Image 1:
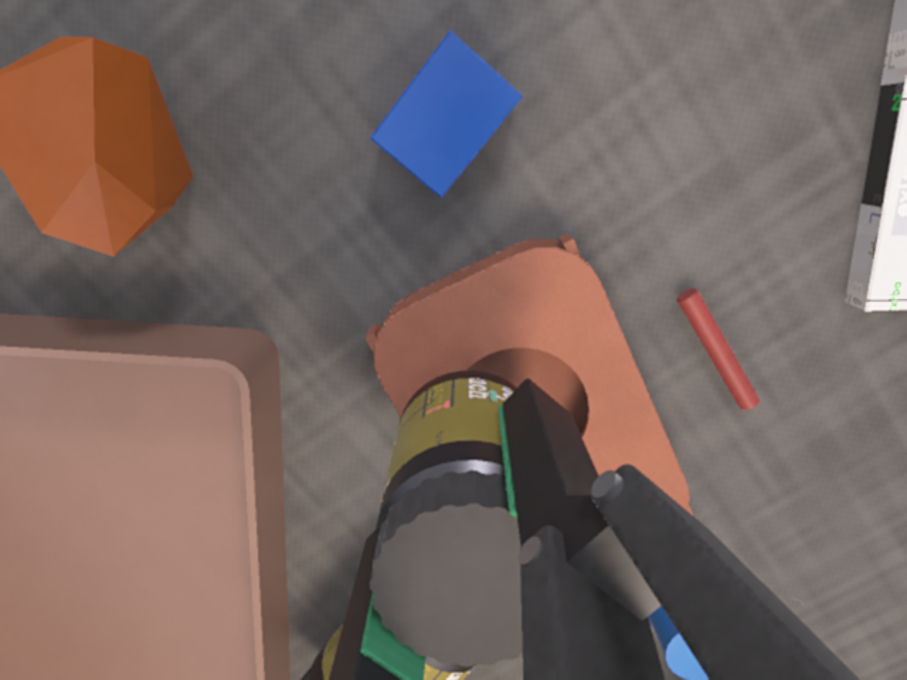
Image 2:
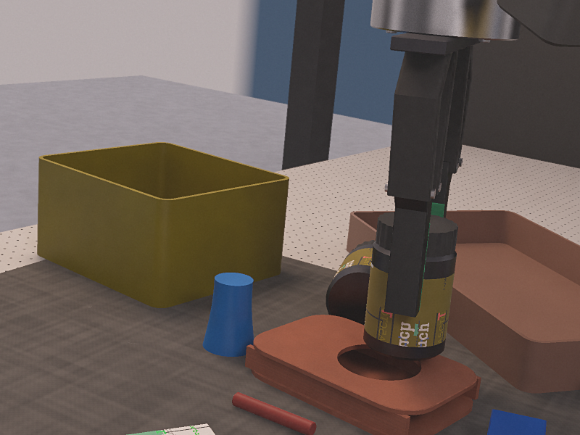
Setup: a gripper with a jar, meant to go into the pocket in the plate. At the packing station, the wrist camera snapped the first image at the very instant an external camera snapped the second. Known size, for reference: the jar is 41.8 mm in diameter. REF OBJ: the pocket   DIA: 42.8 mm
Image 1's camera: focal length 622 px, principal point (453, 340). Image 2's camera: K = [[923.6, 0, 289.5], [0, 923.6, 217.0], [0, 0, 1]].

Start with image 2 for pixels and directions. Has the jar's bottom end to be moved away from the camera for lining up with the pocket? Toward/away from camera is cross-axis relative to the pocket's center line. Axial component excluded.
no
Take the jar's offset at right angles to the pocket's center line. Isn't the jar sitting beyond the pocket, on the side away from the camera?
Yes
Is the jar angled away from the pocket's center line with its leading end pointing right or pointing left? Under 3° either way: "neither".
neither
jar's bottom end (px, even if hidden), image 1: (468, 432)
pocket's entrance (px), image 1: (518, 413)
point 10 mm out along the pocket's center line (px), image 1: (521, 428)
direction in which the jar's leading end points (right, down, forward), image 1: [0.02, -0.33, 0.94]
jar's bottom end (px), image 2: (403, 345)
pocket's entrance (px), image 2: (379, 361)
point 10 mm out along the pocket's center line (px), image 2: (381, 343)
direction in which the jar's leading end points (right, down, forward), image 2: [-0.08, 0.96, 0.26]
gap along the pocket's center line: 6 mm
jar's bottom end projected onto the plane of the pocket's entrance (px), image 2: (401, 356)
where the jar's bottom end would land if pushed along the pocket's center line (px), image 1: (468, 423)
